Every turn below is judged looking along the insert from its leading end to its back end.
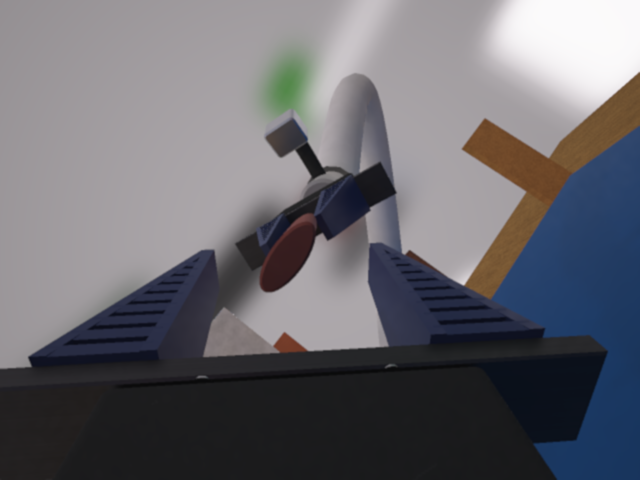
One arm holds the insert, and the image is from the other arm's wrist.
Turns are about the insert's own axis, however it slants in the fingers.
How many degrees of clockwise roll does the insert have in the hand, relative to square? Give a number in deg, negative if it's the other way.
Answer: -25
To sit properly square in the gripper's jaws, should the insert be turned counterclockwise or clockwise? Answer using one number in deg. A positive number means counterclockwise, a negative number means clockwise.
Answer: -25
